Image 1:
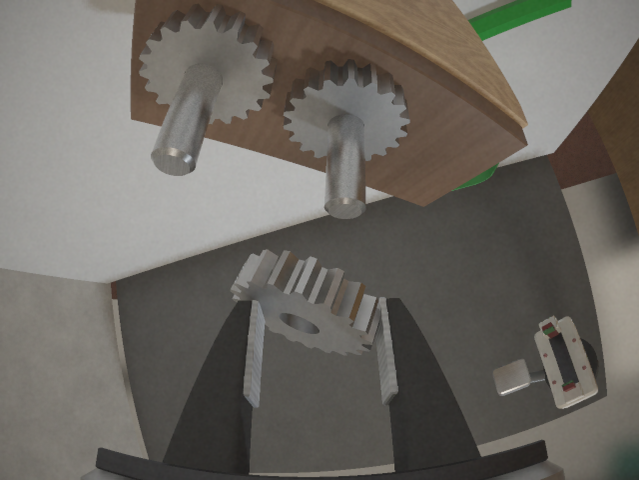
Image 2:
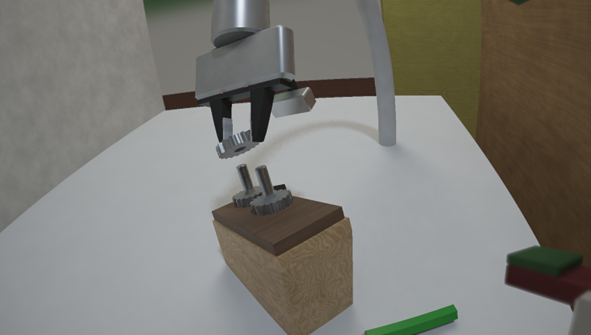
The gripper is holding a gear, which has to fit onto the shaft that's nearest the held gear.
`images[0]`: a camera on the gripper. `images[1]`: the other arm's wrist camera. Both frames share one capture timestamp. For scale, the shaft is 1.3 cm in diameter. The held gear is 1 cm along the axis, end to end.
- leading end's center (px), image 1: (311, 294)
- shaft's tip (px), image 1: (345, 211)
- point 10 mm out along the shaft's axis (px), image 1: (344, 242)
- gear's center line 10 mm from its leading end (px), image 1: (299, 322)
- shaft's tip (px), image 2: (260, 166)
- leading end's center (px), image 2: (240, 149)
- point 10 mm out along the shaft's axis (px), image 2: (257, 157)
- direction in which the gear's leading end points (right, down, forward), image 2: [0.41, 0.90, -0.13]
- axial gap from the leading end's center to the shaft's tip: 23.8 mm
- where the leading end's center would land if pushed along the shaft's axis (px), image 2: (247, 171)
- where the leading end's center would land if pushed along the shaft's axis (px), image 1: (315, 225)

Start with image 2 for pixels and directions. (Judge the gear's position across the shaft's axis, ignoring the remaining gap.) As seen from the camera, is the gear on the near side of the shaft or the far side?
near

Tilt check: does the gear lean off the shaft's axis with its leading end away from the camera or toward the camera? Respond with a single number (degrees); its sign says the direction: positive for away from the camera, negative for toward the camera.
-21

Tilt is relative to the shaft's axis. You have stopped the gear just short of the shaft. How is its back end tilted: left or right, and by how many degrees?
Left, 5°

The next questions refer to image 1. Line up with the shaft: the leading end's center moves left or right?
right

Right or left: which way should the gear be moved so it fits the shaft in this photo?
right
